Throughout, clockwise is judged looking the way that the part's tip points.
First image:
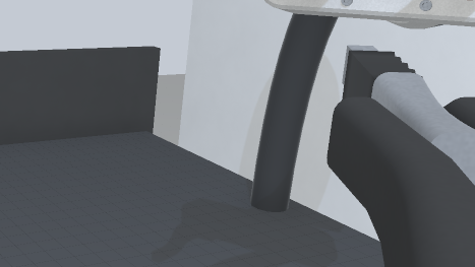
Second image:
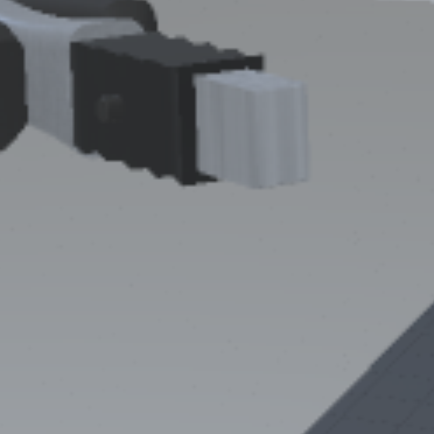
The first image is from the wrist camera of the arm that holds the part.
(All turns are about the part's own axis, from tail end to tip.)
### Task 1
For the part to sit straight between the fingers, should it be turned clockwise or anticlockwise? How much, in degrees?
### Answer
0.0°

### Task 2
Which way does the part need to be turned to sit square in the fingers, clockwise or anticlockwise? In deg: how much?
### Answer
0.0°

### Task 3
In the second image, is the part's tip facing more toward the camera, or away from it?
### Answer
toward
